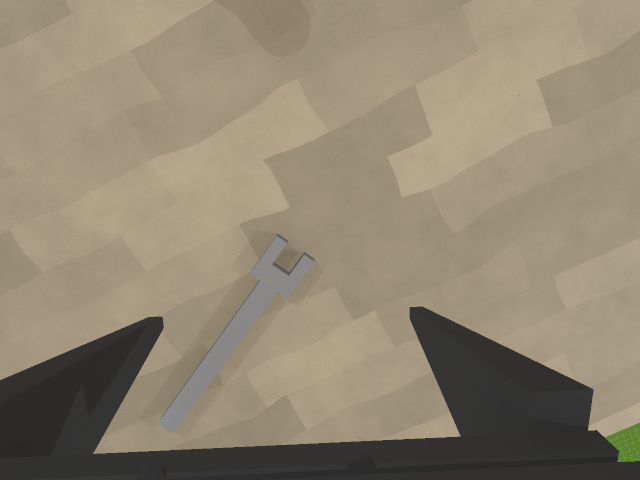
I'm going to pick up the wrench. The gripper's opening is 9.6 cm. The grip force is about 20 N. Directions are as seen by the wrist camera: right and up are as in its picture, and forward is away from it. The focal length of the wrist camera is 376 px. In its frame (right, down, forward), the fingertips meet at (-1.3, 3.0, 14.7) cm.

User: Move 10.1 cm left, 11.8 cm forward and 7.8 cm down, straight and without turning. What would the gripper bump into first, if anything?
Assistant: Nothing
